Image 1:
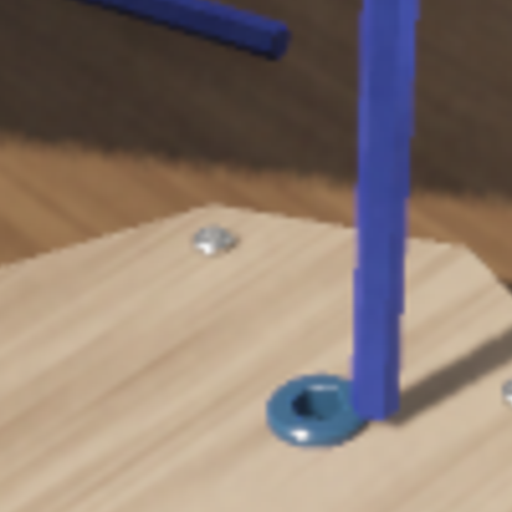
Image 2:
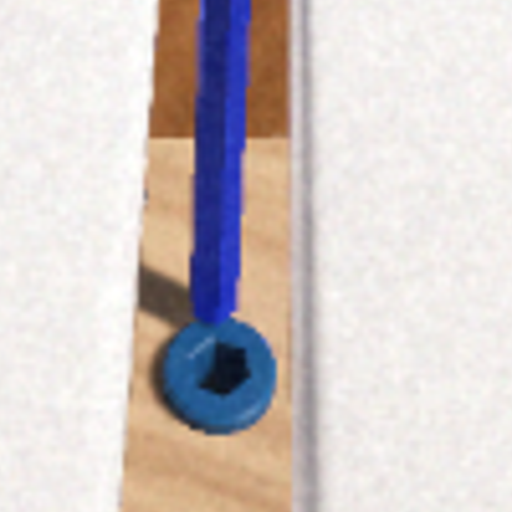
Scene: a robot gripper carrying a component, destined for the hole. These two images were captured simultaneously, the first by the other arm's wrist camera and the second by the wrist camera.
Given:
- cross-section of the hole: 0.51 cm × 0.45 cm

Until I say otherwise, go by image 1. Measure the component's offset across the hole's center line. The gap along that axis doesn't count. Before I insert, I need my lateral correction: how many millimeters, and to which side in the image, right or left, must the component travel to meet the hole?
5 mm, left

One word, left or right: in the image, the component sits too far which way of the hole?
right

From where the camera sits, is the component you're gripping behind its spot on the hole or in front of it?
In front

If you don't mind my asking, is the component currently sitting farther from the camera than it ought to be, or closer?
closer

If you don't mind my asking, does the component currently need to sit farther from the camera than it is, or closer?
farther

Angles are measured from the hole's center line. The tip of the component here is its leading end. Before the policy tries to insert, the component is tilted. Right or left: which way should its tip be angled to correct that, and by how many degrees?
Right, 3 degrees
